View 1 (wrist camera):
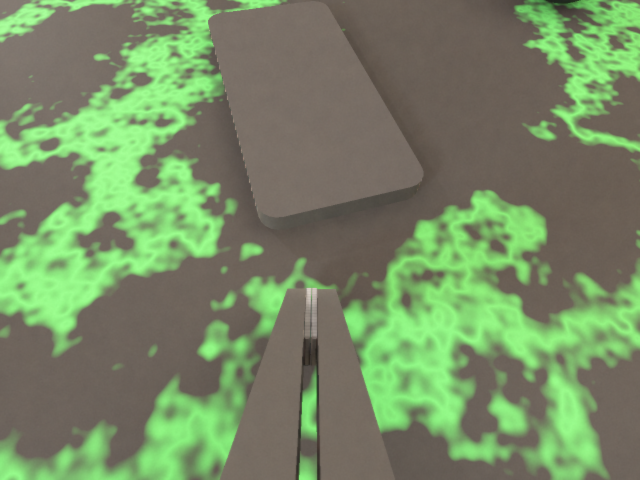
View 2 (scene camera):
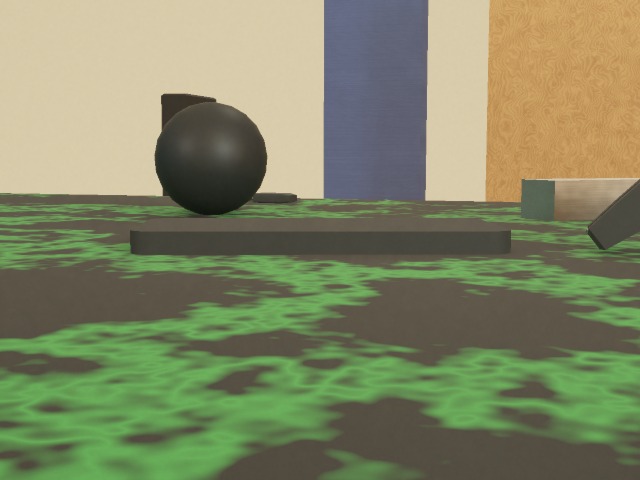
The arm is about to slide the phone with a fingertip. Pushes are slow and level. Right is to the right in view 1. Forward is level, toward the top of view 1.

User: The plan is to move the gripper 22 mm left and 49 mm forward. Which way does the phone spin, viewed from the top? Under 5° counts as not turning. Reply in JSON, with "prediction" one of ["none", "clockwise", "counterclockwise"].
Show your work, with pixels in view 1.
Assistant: The push goes from [311, 299] to [259, 186].
In view 1, it goes mostly up.
The center of mass is at [299, 92].
The push's line passes left of the center of mass.
Pushing up, left of the center of mass, turns it clockwise.
Answer: {"prediction": "clockwise"}

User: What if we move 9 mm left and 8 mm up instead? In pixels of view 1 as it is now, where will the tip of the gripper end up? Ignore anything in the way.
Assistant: [282, 290]

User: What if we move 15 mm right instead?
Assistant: [355, 300]

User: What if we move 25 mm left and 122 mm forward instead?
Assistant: [265, 74]

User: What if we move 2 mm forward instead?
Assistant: [312, 292]
